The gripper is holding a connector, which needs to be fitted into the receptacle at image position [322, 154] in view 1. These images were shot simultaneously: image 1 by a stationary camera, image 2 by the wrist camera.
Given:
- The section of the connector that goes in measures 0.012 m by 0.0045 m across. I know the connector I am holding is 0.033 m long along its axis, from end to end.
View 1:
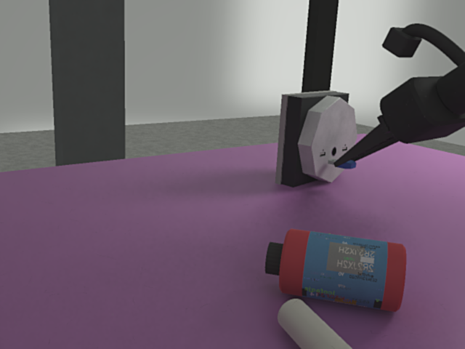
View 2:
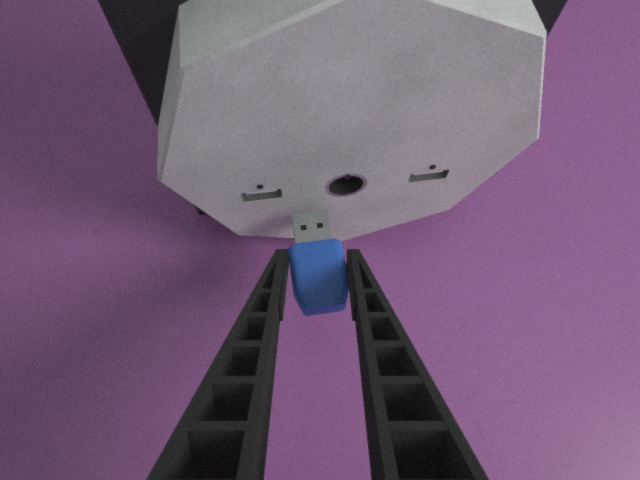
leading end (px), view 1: x=330, y=161
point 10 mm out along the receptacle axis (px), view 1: x=329, y=155
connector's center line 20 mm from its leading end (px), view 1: x=344, y=163
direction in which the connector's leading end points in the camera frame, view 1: [-0.74, -0.18, 0.65]
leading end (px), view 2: x=309, y=214
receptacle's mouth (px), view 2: x=261, y=195
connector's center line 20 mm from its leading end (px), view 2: x=318, y=270
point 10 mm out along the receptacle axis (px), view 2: x=264, y=223
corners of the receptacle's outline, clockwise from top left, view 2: x=240, y=193, x=281, y=188, x=282, y=197, x=242, y=201
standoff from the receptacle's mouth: 3 mm
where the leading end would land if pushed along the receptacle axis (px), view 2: x=308, y=206
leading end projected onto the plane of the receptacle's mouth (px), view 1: x=328, y=160
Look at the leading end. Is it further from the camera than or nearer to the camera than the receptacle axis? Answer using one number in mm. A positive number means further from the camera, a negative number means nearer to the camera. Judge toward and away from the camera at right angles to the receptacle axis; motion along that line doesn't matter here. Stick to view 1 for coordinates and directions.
17
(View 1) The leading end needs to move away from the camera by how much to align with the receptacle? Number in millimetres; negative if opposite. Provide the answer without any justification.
-17
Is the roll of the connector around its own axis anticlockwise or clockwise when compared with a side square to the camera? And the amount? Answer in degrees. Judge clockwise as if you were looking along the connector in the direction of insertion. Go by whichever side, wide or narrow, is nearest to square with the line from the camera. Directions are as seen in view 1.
Unclear from this view: somewhere between 23 deg clockwise and 24 deg anticlockwise. A closer look or another angle would help.
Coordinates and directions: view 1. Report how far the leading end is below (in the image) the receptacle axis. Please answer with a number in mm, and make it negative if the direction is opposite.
6
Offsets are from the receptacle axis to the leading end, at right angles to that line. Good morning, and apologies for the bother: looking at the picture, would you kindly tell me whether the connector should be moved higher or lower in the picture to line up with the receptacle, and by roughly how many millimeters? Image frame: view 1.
Higher, by 6 mm
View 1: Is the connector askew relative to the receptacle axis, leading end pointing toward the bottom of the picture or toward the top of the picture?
down
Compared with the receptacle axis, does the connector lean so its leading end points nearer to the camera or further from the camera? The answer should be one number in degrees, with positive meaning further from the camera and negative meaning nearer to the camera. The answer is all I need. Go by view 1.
0
